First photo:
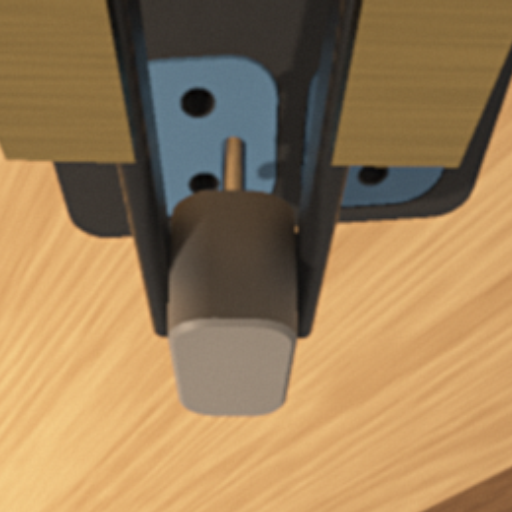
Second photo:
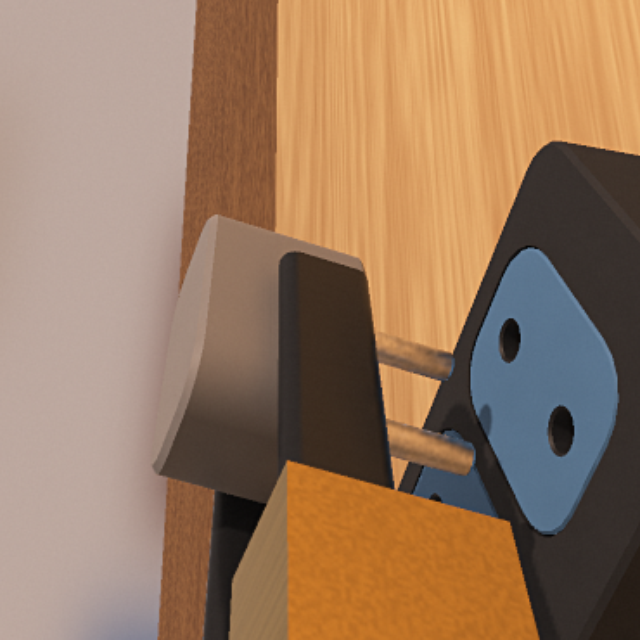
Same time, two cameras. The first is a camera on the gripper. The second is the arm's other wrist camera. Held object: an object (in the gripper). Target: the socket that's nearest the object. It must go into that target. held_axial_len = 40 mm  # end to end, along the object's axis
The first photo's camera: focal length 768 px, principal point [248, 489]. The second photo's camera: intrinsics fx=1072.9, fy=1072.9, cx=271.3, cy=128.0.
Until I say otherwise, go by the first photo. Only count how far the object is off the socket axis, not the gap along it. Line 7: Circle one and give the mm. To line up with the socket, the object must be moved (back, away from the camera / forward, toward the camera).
Back, away from the camera, 0.7 mm
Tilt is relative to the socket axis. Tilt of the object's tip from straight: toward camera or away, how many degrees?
Toward, 9°
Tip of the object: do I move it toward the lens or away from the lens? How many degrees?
Away from the lens, 9°
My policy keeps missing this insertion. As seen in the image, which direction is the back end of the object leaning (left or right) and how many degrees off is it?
Left, 5 degrees
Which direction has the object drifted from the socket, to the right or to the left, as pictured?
It has drifted to the right.
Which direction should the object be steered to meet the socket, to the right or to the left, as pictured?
It should be steered to the left.
